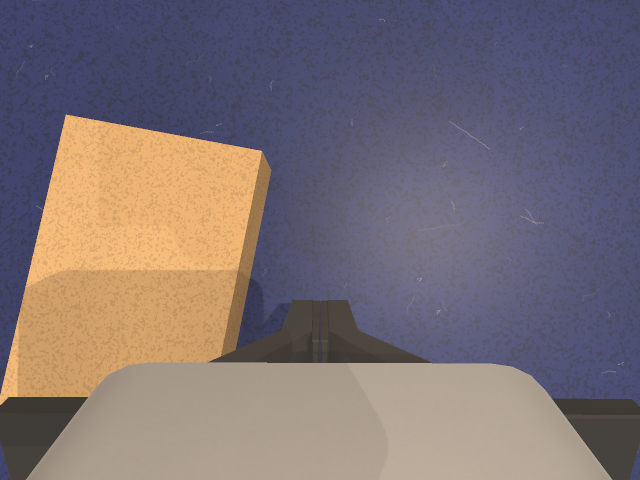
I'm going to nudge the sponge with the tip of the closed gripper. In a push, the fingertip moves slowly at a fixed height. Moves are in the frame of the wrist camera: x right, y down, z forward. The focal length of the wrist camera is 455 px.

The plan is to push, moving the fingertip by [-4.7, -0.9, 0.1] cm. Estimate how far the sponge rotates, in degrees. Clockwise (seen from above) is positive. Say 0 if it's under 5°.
0
